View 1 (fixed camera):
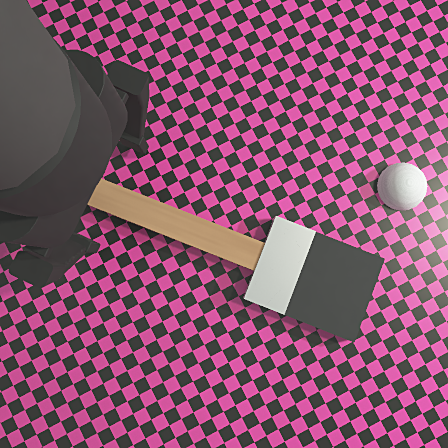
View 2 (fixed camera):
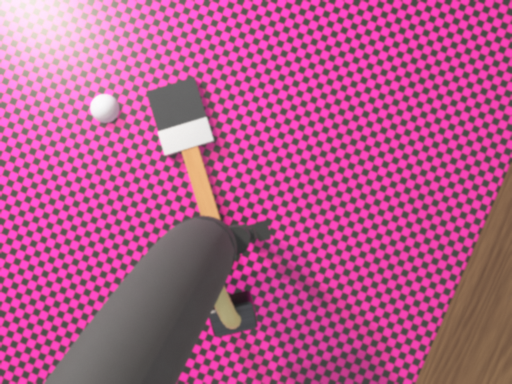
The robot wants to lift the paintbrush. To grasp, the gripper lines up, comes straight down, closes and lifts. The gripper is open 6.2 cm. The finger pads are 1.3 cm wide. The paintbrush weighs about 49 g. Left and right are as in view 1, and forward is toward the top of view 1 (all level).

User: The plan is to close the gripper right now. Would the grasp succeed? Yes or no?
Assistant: Yes
